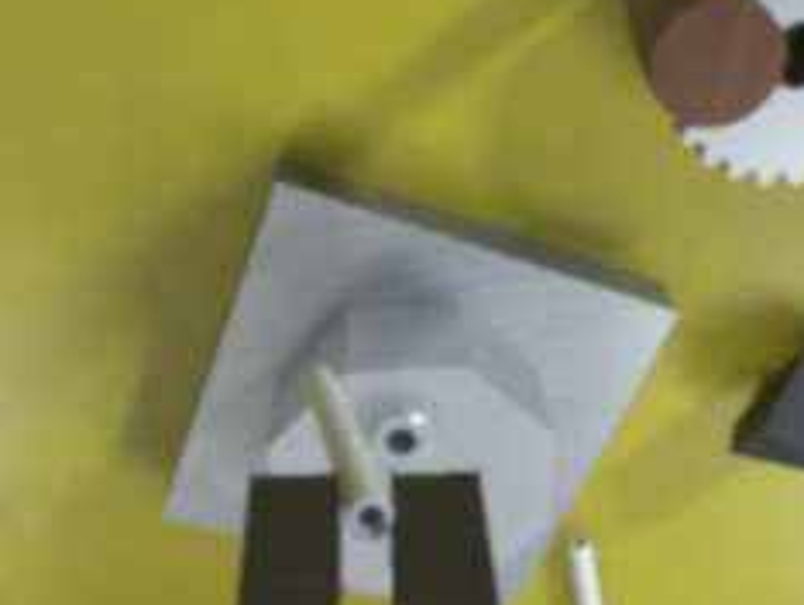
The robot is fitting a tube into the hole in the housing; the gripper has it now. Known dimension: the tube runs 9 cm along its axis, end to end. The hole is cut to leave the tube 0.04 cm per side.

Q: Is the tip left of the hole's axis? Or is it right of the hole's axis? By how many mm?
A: Left, 17.0 mm

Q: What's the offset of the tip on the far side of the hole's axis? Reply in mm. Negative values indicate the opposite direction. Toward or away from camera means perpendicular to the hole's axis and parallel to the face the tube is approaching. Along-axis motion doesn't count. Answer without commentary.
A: -19.6

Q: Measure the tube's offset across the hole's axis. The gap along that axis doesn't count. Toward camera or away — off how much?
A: 19.6 mm toward the camera.

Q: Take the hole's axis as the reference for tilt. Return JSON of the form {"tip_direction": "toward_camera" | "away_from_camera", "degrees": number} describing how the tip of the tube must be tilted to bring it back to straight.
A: {"tip_direction": "toward_camera", "degrees": 20}

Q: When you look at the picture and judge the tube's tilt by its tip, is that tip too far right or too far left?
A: The tip is too far left.

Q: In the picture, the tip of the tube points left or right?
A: left

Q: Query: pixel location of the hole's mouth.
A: (401, 441)

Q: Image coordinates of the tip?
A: (318, 379)

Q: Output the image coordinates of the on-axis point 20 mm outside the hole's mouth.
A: (405, 499)

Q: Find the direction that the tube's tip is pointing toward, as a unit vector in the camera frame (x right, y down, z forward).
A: [-0.11, -0.23, 0.97]

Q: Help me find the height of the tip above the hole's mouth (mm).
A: 5.5 mm

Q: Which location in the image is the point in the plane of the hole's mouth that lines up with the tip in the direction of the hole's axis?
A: (318, 365)

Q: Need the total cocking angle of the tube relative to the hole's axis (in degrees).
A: 21°
